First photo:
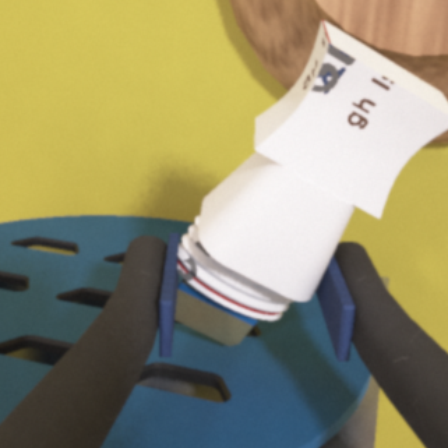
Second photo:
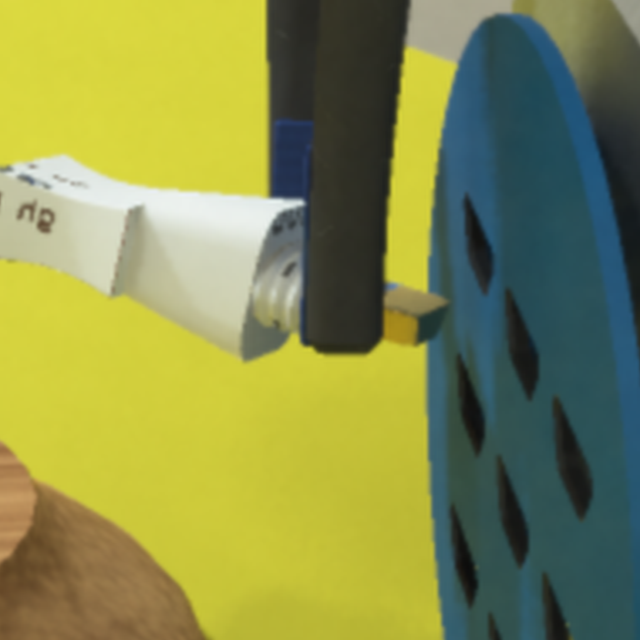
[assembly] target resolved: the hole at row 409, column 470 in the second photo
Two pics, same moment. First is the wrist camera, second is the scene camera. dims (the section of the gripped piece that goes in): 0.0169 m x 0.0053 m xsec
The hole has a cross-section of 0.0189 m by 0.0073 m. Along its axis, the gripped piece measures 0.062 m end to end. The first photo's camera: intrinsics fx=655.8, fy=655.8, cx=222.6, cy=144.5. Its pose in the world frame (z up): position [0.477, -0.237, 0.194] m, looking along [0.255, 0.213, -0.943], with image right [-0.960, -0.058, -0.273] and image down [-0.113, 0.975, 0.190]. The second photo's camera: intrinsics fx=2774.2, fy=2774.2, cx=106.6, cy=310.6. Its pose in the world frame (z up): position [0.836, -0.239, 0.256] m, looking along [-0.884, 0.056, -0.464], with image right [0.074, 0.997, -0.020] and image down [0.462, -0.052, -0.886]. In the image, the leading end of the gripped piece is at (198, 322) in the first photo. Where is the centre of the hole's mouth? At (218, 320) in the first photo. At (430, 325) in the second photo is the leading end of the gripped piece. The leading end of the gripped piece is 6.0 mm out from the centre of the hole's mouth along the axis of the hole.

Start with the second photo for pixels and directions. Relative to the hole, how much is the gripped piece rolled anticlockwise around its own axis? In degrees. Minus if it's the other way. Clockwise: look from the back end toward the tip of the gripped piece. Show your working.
Across its tip, its midline runs from (426, 341) to (434, 308)
Matched to the hole, that would run from (428, 340) to (432, 310)
So it's rolled about 17° anticlockwise
Answer: +17

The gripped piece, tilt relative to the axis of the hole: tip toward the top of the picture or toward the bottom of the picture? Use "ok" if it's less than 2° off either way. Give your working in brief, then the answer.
Tip at (430, 325)
50 mm back along its center line: (97, 227)
If it were straight, that would be at (59, 345)
The difference has a component of 120.4 px toward the top of the picture
At about 7.29 px/mm, that's 120.4 / 7.29 = 16.5 mm
Its back end leans asin(16.5 / 50) = 19° that way, so its tip points toward the bottom of the picture
Answer: Down

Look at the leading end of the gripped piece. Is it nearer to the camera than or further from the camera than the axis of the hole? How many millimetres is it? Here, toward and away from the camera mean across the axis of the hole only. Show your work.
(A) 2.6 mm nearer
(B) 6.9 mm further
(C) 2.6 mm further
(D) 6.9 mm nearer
The second photo: tip at (430, 325), hole at (470, 409)
The first photo: tip at (198, 322), hole at (218, 320)
Let g be the gap along the axis, d the offset away from the second photo's camera, and s the offset downward in the second photo
s ≈ -11.7 mm
In the second photo it looks 4.6 mm out along the axis: 0.98 g + 0.18 d = 4.6
In the first photo it looks -3.8 mm across the axis (right is positive): 0.97 d - 0.25 s = -3.8
Solving: g = 6.0 mm, d = -6.9 mm
Answer: D

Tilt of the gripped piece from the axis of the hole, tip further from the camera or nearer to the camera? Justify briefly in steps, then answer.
If it were straight, the gripped piece would be seen about 80° from end-on
It's seen about 104° from end-on
Its back end leans 104 - 80 = 24° further from the camera, so its tip points nearer to the camera
Answer: Nearer
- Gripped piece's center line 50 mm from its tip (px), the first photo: (345, 127)
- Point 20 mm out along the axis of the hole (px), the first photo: (223, 234)
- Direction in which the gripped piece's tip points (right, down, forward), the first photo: [-0.51, 0.76, 0.40]
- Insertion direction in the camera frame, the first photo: [-0.06, 0.98, 0.21]
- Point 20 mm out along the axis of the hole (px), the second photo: (325, 417)
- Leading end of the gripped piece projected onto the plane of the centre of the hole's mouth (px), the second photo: (474, 323)
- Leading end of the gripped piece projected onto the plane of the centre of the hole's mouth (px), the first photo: (197, 350)

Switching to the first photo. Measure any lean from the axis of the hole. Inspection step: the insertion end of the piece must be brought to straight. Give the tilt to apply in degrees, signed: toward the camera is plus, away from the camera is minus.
15°

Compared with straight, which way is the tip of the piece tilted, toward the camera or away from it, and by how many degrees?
Away from the camera, 15°
